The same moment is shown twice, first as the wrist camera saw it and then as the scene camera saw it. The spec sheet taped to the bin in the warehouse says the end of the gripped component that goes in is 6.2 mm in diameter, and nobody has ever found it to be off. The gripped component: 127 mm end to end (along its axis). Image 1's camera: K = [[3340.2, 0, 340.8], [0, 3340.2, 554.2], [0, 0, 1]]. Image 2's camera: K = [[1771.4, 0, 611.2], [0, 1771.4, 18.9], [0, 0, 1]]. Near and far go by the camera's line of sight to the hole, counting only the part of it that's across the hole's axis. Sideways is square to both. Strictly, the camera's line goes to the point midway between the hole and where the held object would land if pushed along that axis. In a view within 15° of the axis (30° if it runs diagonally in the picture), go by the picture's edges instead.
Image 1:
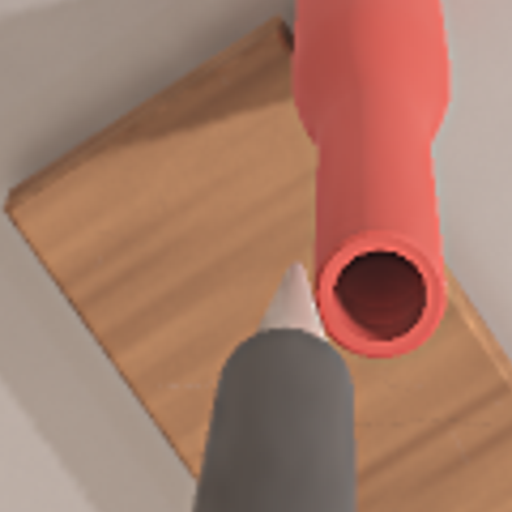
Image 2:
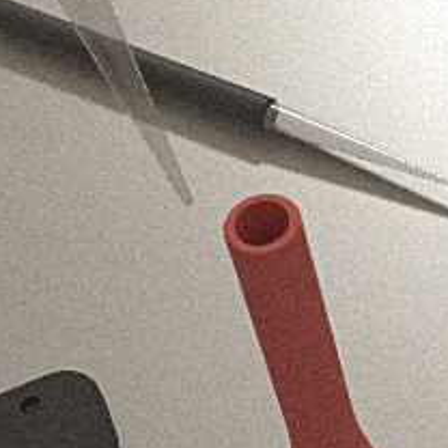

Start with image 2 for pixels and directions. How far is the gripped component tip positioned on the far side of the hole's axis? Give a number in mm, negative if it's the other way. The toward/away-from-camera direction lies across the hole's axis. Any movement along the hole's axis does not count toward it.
-2
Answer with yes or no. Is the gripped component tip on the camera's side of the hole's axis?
Yes
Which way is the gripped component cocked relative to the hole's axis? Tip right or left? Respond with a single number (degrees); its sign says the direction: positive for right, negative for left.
+6
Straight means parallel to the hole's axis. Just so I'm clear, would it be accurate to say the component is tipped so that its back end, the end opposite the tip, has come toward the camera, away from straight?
No
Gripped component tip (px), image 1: (295, 271)
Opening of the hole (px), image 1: (379, 296)
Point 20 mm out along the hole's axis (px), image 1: (383, 375)
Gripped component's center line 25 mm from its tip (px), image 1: (291, 326)
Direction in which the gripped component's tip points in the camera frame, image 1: [0.00, -0.22, 0.97]
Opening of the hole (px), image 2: (261, 223)
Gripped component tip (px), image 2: (188, 202)
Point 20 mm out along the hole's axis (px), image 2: (233, 125)
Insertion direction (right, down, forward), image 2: [0.03, 0.67, 0.75]
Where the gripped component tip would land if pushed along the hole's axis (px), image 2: (205, 252)
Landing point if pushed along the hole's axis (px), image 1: (297, 232)
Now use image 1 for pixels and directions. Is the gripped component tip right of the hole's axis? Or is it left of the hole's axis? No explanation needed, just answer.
Left
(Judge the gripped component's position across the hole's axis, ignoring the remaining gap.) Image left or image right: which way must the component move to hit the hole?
Image right
